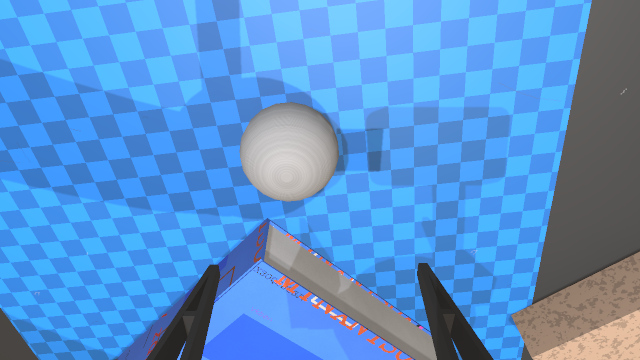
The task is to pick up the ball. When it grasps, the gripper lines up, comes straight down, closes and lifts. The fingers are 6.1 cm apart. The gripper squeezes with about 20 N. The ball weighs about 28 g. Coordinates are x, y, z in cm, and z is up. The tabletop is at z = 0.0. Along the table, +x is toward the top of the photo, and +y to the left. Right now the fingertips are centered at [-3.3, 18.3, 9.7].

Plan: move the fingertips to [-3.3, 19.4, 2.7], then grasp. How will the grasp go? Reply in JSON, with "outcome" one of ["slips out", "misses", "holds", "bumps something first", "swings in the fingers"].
{"outcome": "holds"}

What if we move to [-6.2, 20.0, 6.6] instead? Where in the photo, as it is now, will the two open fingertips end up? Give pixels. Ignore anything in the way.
[200, 269] and [351, 268]

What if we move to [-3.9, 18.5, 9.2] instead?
[219, 274] and [407, 272]

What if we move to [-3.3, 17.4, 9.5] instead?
[250, 265] and [445, 264]

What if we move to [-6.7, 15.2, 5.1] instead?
[319, 253] and [458, 252]
